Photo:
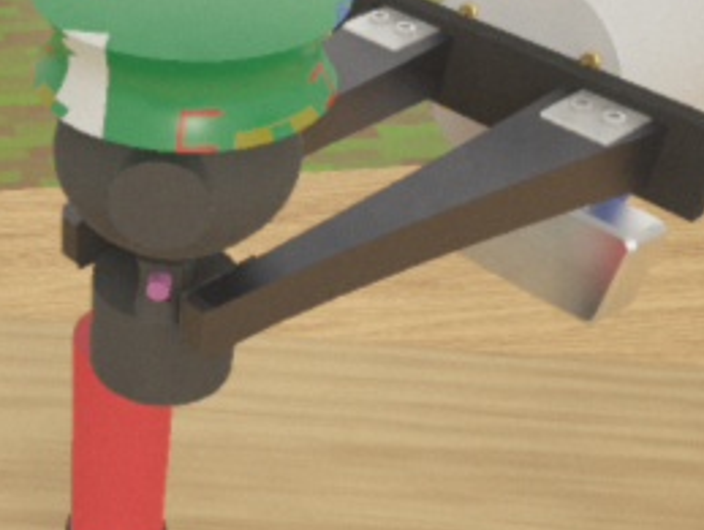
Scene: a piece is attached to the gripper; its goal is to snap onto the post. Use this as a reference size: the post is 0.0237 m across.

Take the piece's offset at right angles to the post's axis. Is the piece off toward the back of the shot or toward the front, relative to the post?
Toward the front
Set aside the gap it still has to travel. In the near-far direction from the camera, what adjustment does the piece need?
Move it farther from the camera.
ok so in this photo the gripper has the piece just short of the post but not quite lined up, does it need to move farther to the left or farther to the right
farther to the left
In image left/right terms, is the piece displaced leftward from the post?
No
